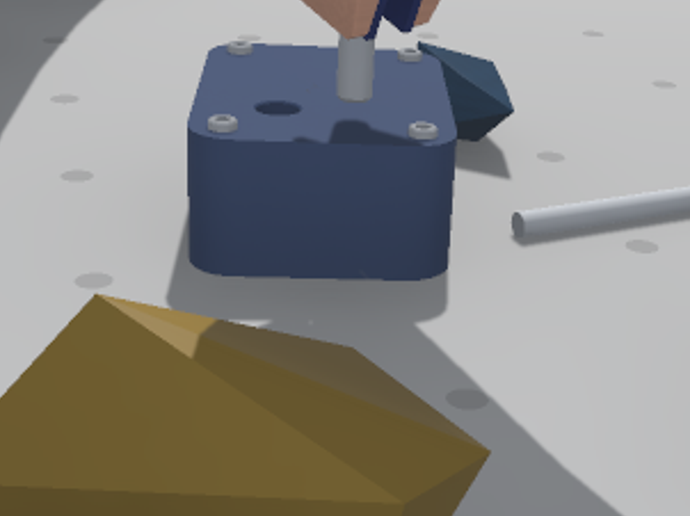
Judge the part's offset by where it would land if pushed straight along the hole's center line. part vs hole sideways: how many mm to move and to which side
12.0 mm, left
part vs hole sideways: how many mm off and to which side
12.0 mm, right
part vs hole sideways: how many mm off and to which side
12.0 mm, right
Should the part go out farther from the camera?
Yes
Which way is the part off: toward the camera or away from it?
Toward the camera, 4.9 mm.
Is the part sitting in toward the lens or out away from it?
in
